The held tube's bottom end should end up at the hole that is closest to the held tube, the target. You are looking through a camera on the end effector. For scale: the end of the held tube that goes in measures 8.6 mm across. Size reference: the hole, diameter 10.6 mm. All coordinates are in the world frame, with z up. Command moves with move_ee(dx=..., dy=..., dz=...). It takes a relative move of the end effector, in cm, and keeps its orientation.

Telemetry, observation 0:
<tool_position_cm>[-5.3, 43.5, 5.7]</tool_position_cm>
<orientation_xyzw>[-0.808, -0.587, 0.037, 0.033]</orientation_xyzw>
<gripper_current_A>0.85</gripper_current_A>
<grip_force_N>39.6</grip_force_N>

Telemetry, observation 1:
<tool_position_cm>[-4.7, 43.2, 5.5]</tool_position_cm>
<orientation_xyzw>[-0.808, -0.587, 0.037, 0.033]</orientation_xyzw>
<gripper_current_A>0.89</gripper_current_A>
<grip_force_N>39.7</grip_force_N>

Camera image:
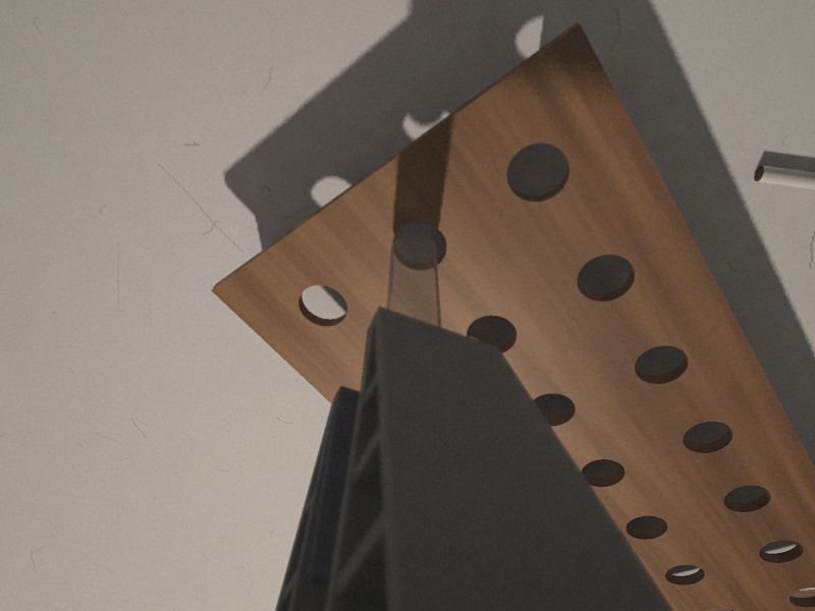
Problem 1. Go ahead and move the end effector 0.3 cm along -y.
move_ee(dx=0.0, dy=-0.3, dz=0.0)
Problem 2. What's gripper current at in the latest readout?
0.89 A
